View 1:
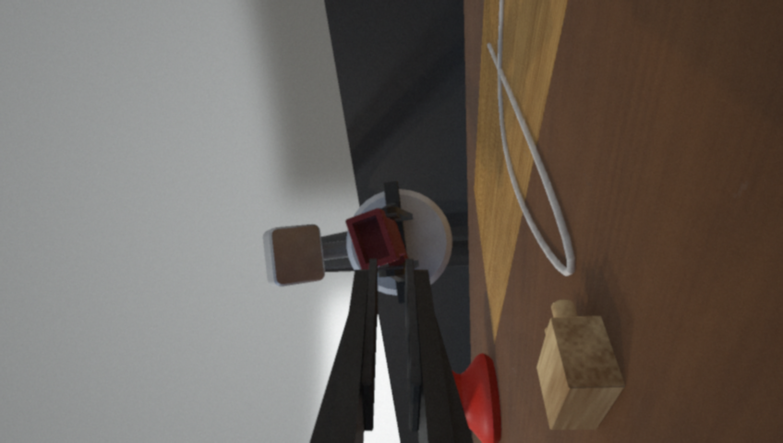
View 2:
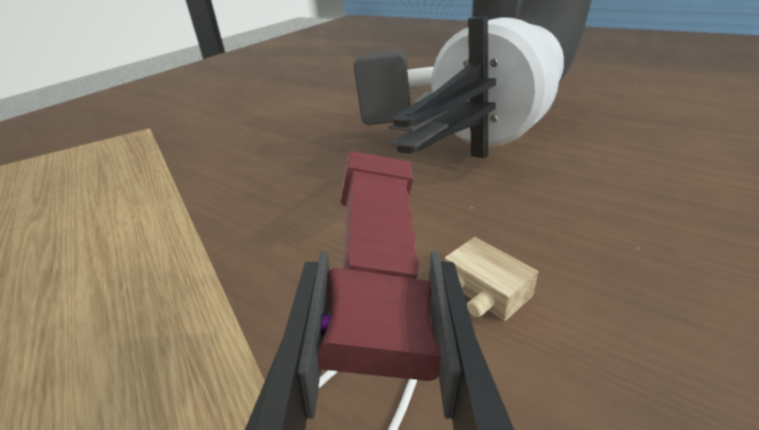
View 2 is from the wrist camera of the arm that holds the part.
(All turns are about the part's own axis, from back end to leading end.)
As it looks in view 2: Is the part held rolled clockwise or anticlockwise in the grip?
Clockwise

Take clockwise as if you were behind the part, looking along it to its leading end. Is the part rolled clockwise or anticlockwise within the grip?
Clockwise

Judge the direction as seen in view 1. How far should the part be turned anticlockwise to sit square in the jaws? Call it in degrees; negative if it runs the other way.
-12.2

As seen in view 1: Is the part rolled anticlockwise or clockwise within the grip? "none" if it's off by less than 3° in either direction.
Anticlockwise

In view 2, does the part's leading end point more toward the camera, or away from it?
Away
